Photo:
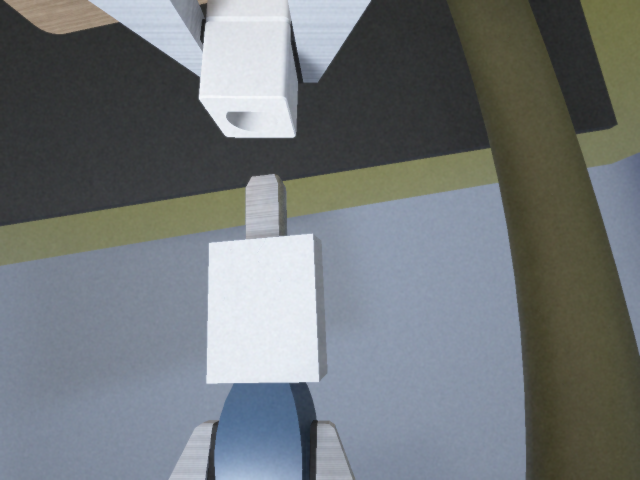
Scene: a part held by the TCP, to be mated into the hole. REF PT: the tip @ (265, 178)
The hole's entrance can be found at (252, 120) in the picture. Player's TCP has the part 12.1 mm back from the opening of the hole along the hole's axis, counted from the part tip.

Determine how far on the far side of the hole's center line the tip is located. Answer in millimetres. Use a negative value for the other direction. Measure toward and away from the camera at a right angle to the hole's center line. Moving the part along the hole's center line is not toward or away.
12.6
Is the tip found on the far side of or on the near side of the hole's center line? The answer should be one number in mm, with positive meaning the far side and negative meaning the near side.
12.6
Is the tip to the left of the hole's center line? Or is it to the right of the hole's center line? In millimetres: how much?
4.8 mm right
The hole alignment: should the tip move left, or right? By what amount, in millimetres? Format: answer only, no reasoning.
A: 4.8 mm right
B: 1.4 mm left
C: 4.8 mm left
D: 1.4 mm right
C
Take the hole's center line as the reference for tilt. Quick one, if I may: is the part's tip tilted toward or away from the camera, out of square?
Away
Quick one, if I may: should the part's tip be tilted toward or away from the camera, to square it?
Toward
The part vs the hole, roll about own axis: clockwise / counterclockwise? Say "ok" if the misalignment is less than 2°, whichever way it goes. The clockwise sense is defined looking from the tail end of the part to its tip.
Counterclockwise
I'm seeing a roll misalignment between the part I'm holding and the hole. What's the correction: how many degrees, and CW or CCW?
10° CW
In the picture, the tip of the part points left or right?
left
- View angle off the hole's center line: 63°
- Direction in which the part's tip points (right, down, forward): [-0.05, -0.98, 0.19]
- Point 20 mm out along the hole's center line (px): (248, 189)
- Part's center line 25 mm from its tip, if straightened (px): (261, 258)
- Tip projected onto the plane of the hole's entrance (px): (267, 141)
